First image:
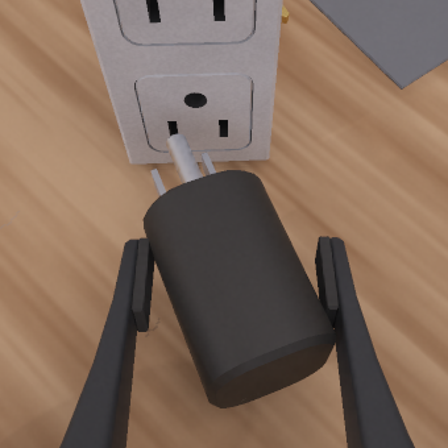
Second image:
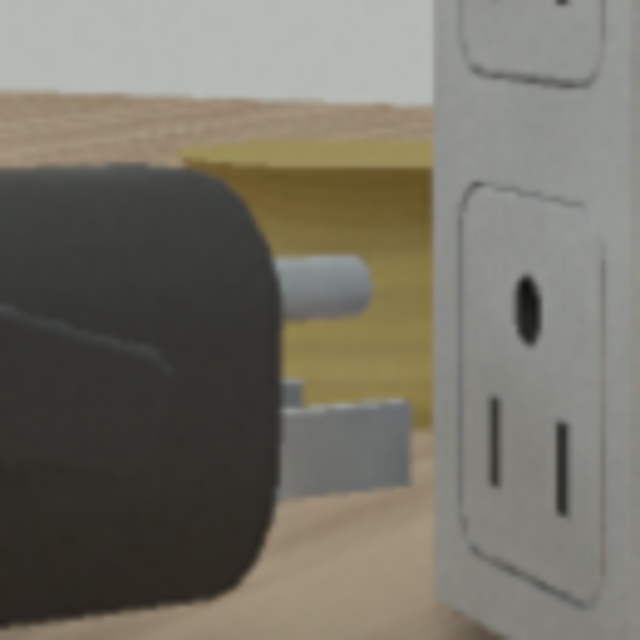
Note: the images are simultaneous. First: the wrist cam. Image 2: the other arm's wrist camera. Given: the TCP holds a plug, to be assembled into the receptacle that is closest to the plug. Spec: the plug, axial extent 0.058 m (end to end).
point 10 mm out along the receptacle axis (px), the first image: [197, 150]

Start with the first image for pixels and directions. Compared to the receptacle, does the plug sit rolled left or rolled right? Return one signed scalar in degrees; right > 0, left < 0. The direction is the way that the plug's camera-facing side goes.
0

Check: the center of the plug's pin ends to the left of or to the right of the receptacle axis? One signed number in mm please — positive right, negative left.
-4.8
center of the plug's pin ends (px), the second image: [354, 363]
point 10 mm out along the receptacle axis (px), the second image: [405, 394]

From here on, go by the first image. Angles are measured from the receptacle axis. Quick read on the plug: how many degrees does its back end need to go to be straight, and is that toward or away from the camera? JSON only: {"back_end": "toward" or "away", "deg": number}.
{"back_end": "away", "deg": 3}

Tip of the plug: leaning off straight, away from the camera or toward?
Away
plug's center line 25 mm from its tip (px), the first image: [215, 243]
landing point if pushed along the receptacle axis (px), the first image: [177, 112]
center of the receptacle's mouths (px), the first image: [197, 116]
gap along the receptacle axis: 12.3 mm
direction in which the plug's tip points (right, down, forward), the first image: [-0.38, -0.86, 0.35]

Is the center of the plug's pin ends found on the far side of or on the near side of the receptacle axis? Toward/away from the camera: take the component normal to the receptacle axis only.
near side

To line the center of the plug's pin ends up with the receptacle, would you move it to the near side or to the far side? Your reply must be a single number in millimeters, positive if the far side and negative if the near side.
+1.4
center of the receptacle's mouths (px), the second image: [527, 387]
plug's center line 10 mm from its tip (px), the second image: [251, 371]
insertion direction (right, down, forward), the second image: [0.95, 0.00, 0.30]
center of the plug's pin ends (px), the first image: [177, 155]
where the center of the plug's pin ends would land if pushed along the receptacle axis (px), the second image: [503, 356]

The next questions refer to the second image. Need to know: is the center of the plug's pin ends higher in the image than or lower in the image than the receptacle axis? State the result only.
higher

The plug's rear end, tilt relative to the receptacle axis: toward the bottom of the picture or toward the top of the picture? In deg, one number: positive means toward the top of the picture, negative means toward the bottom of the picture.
-2
